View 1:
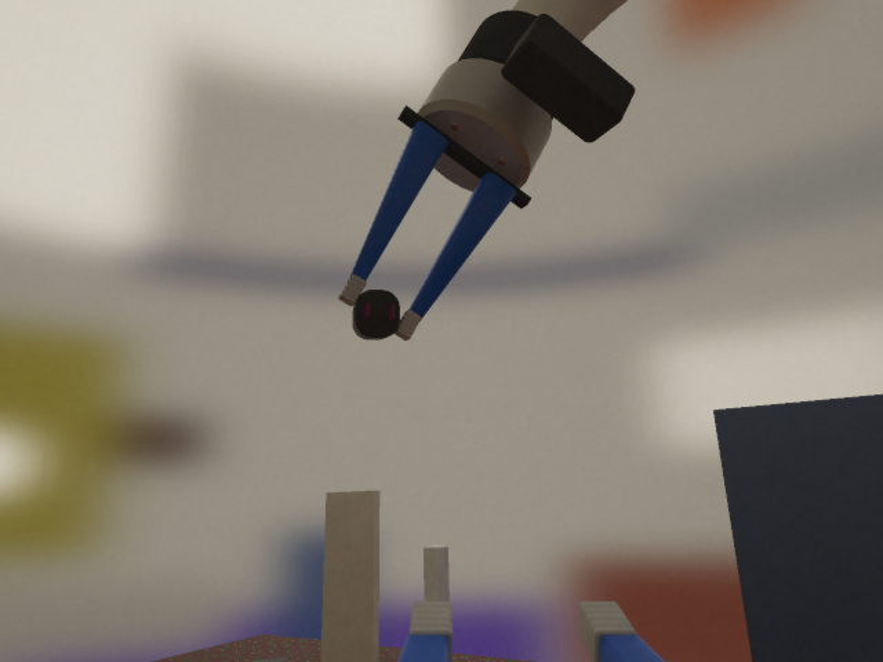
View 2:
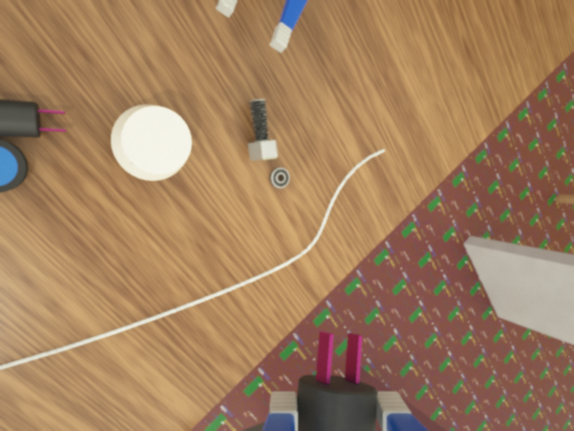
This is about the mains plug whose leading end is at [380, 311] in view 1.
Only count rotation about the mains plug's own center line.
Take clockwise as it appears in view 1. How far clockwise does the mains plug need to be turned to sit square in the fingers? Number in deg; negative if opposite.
+30

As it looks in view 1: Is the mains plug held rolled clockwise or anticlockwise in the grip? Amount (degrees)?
30° anticlockwise

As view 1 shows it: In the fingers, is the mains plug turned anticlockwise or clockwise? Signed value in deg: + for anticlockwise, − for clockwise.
+30
